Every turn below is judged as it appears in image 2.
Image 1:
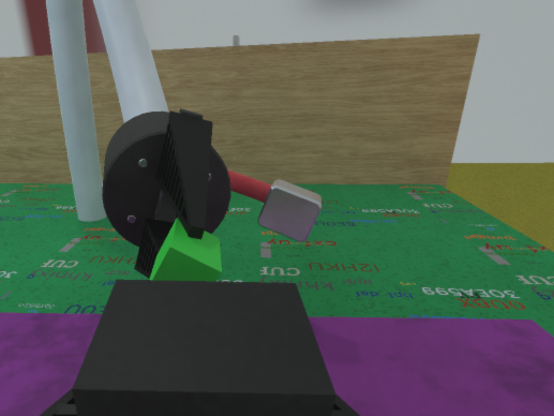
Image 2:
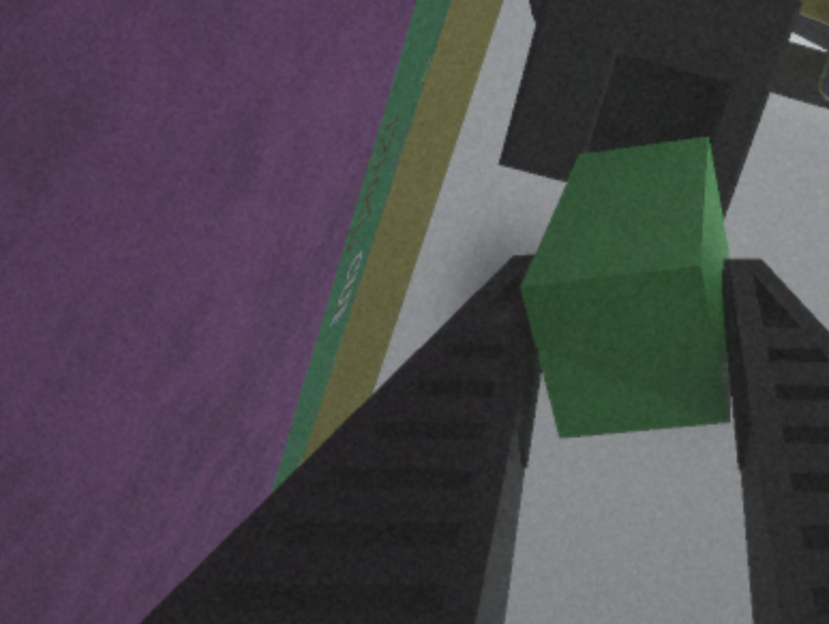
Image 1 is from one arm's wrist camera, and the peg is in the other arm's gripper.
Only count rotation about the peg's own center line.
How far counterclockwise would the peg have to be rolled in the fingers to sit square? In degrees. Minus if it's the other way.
-12
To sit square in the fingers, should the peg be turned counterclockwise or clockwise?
clockwise
